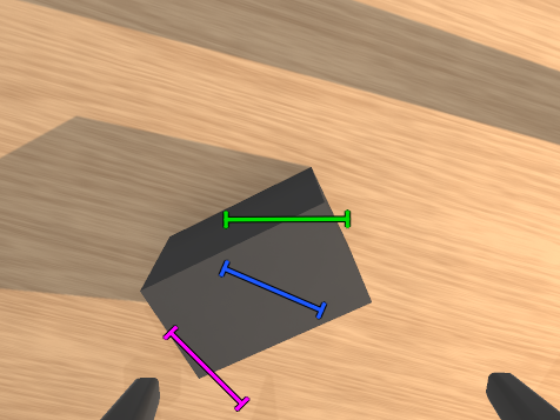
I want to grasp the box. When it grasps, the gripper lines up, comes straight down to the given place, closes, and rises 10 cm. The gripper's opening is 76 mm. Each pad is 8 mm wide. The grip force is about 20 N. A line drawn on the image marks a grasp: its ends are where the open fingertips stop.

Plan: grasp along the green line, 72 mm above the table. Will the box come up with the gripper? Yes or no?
No
